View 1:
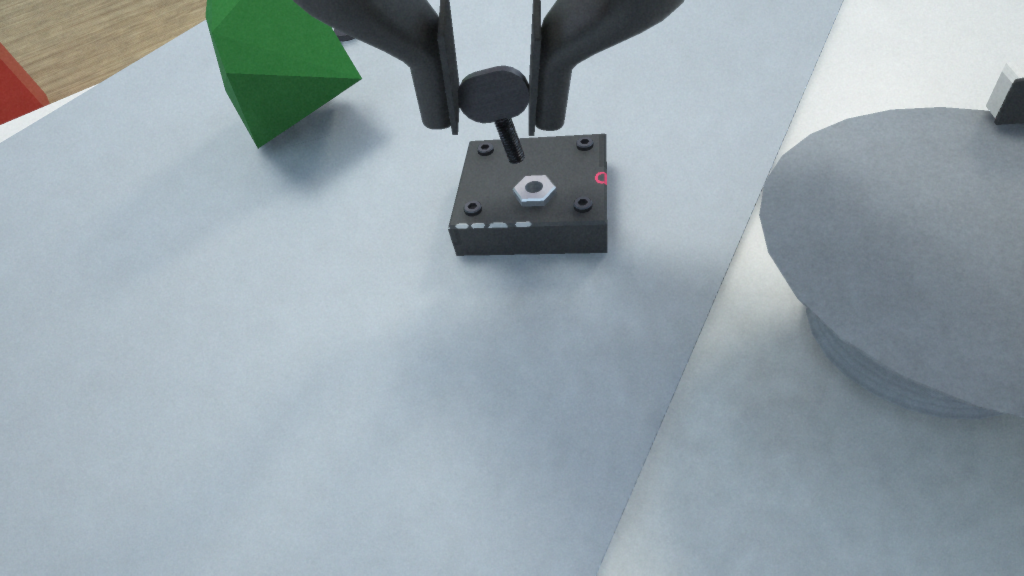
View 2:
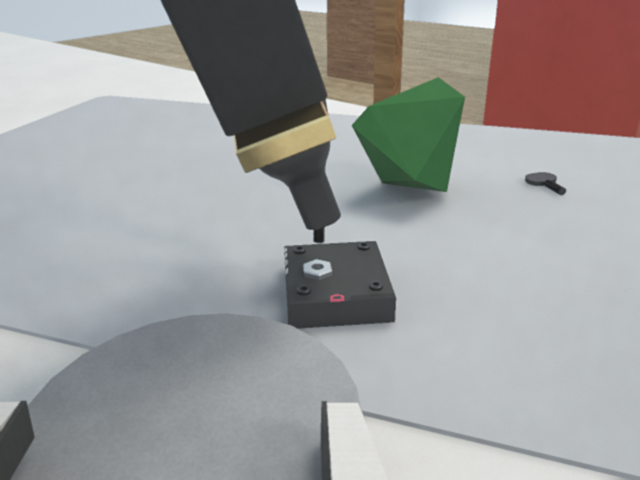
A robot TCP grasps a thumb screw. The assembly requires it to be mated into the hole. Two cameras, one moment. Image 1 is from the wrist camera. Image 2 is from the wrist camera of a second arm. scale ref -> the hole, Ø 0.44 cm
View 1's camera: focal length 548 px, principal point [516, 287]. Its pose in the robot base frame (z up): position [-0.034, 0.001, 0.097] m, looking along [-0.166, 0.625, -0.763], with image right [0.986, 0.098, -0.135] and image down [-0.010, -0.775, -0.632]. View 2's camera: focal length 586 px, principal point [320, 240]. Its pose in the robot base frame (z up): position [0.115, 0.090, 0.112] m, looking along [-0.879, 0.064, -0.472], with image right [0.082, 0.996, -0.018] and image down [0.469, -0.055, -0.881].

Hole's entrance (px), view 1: [534, 186]
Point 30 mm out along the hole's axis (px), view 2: [315, 182]
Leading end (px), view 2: [318, 241]
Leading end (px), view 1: [517, 159]

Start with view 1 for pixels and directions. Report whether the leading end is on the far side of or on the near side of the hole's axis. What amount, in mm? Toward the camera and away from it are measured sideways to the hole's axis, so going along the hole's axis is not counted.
Far side, 1.4 mm

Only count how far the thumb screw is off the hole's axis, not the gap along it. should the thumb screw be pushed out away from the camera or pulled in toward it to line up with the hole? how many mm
pulled in toward the camera, 1.4 mm
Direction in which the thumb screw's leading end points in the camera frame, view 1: [0.30, 0.65, 0.70]
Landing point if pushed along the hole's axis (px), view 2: [319, 261]
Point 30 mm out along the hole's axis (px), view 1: [517, 69]
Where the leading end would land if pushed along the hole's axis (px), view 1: [521, 185]
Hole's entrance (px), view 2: [317, 266]
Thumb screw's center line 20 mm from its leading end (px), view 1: [487, 79]
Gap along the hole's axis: 7.7 mm

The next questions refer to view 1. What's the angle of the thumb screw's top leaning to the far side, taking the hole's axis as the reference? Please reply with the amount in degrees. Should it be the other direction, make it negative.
4

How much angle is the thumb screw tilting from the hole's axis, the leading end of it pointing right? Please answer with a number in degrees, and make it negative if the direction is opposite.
9

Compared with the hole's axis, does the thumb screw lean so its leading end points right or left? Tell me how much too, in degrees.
Right, 9°

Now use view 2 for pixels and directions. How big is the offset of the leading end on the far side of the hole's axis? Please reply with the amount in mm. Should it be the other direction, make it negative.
3.2

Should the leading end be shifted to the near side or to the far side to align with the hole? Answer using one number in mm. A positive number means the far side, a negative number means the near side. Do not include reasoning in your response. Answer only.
-3.2
